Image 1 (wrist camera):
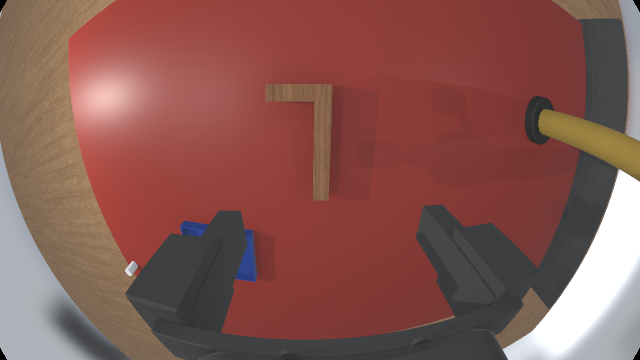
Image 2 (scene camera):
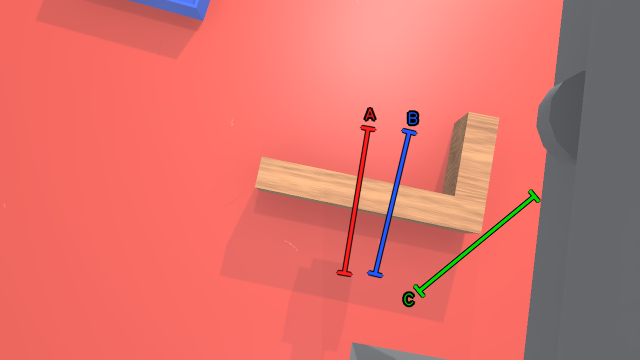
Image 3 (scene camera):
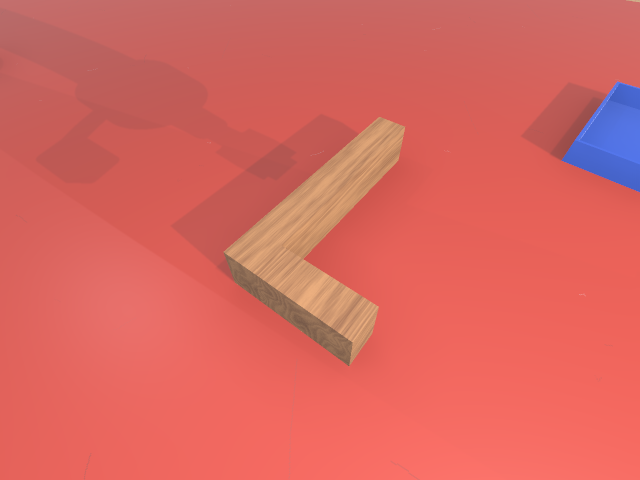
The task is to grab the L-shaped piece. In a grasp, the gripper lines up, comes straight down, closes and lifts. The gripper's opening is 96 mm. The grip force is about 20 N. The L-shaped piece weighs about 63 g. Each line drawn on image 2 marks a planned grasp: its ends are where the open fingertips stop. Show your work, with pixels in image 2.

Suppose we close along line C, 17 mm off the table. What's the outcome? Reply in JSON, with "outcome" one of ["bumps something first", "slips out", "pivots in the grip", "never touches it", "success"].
Open fingertips: (419, 291) and (534, 196)
Way in: clear.
The fingers overlap it by 10 mm from their tips.
They meet a corner or a slope.
That's too steep for friction to hold.
Answer: {"outcome": "slips out"}
